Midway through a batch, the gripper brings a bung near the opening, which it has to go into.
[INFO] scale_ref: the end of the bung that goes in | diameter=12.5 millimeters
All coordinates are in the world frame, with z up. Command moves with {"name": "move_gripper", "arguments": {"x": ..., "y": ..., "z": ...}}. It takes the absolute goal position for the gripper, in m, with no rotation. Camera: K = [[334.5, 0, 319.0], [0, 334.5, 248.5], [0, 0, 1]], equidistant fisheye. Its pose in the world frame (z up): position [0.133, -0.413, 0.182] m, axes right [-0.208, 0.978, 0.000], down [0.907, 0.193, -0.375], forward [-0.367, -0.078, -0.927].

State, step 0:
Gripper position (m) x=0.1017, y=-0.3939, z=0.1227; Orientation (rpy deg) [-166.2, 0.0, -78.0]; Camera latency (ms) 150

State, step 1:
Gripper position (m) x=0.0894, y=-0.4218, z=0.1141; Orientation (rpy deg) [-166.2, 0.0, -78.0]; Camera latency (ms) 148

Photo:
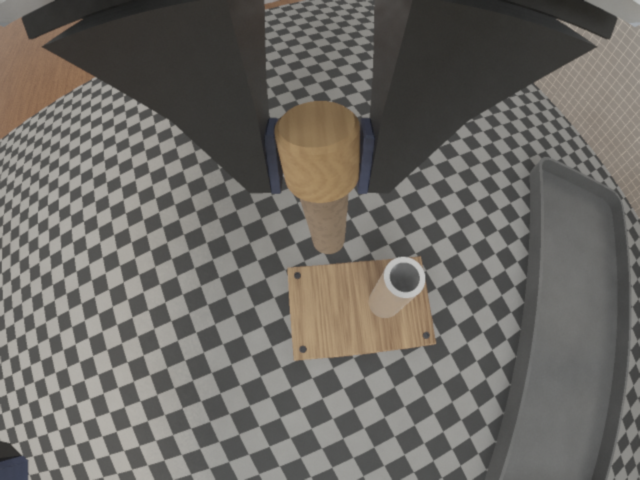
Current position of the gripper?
x=0.0894, y=-0.4218, z=0.1141
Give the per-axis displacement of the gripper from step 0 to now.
x=-0.0123, y=-0.0279, z=-0.0086
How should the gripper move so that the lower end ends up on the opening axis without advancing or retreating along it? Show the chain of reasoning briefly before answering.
Now at x=0.0894, y=-0.4218, z=0.1141
Move by x=-0.0065, y=0.0326, z=0.0000
x: 0.0894 - 0.0065 = 0.0829
y: -0.4218 + 0.0326 = -0.3892
z: 0.1141 + 0.0000 = 0.1141
=> {"name": "move_gripper", "arguments": {"x": 0.0829, "y": -0.3892, "z": 0.1141}}
